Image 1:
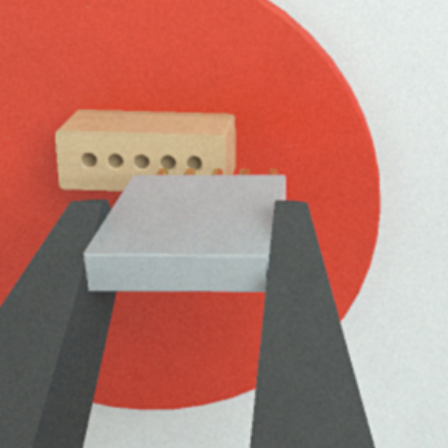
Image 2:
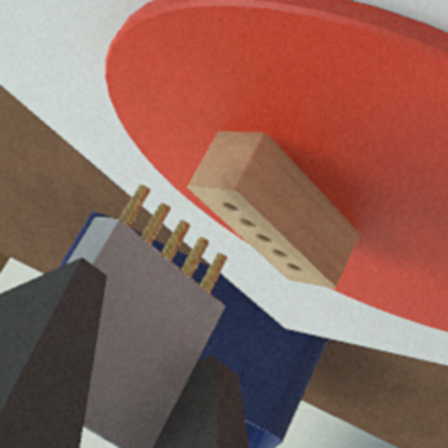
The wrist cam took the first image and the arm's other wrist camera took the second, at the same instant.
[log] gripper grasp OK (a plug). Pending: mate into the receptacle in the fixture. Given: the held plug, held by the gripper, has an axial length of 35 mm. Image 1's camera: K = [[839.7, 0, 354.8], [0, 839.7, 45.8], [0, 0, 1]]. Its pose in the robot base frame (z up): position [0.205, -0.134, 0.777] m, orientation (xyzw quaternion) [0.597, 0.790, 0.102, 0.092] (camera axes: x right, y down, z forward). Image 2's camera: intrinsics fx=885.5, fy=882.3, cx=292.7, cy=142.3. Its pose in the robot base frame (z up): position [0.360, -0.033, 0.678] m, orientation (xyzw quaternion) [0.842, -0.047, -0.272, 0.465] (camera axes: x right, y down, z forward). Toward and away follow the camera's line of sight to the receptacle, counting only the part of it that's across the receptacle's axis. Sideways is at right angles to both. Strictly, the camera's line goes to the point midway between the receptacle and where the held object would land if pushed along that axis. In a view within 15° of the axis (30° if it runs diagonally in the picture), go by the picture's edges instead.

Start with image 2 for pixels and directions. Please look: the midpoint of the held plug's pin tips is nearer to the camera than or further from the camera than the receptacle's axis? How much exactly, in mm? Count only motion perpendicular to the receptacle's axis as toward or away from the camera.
9.4 mm nearer

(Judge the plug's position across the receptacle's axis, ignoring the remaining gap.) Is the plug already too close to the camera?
Yes

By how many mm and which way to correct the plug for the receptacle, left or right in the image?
13.1 mm right

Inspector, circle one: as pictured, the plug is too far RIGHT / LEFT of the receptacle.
Left
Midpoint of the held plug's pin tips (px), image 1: (217, 172)
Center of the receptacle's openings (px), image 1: (141, 162)
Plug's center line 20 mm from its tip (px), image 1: (196, 224)
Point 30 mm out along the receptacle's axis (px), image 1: (90, 239)
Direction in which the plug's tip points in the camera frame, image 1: [0.01, -0.27, 0.96]
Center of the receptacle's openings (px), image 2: (264, 239)
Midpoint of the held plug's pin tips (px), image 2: (185, 223)
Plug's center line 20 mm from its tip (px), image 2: (124, 332)
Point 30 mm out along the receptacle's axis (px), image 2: (185, 397)
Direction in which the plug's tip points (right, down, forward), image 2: [0.42, -0.80, 0.43]
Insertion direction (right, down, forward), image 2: [0.41, -0.81, 0.42]
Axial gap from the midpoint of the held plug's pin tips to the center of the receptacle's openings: 6.9 mm
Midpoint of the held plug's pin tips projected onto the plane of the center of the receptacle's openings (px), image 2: (204, 188)
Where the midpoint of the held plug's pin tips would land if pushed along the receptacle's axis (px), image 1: (224, 157)

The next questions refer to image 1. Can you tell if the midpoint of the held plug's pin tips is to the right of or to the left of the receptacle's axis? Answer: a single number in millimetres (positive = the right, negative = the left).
13.5

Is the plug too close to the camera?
Yes.
